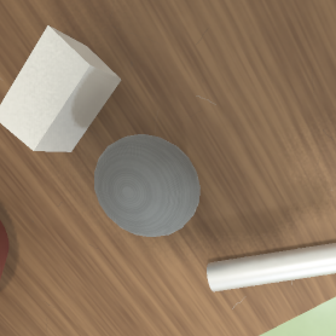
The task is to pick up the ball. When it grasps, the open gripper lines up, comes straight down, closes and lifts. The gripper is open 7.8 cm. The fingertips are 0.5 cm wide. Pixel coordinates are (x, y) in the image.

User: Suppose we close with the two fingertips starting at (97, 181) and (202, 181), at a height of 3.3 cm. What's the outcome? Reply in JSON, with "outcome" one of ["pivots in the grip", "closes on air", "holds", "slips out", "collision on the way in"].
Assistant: {"outcome": "holds"}
